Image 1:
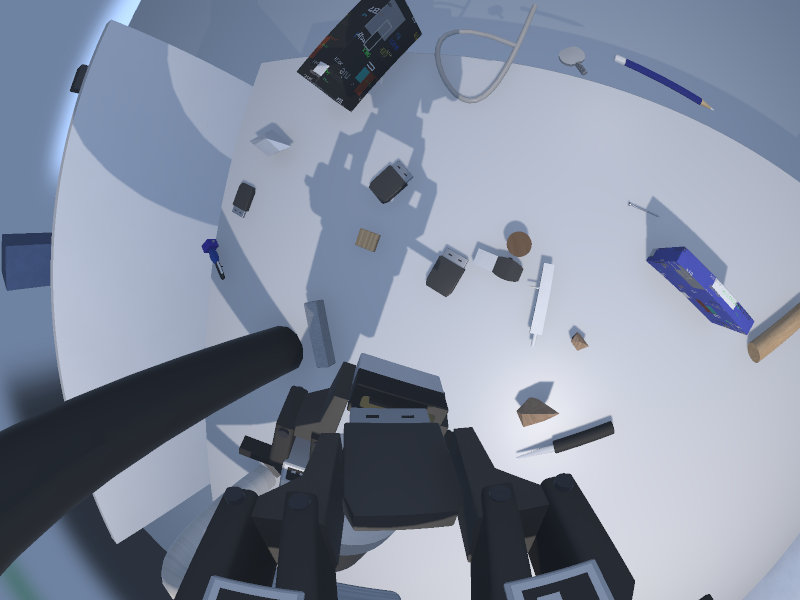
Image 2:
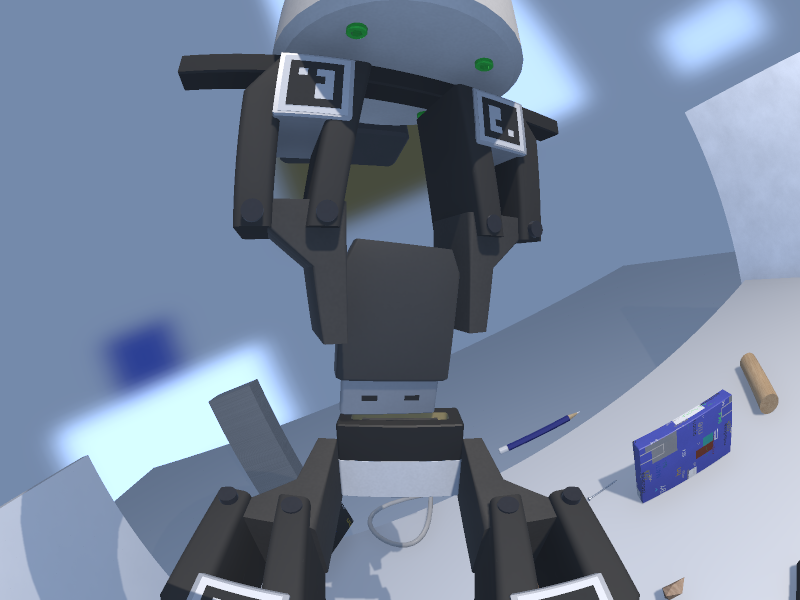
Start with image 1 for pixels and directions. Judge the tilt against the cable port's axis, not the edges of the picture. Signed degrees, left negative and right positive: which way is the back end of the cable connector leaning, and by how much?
+5°
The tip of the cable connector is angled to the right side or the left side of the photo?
It is angled to the left side.
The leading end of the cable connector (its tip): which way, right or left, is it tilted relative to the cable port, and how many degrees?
Left, 5°
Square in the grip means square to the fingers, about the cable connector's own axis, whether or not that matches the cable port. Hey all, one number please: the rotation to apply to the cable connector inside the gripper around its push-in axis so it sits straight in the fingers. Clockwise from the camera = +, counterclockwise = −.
-7°
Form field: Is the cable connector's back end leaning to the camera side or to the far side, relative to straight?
The back end leans 2° to the far side.
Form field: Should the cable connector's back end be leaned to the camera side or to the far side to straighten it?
The back end should be leaned 2° to the camera side.
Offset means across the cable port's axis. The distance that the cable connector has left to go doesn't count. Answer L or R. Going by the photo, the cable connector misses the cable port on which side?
L
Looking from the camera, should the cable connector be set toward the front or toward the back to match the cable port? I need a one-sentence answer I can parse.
It should be set toward the back.
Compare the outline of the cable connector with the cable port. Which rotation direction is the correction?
Clockwise
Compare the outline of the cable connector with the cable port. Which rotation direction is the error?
Counterclockwise
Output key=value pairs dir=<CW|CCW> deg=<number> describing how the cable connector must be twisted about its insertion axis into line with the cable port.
dir=CW deg=15
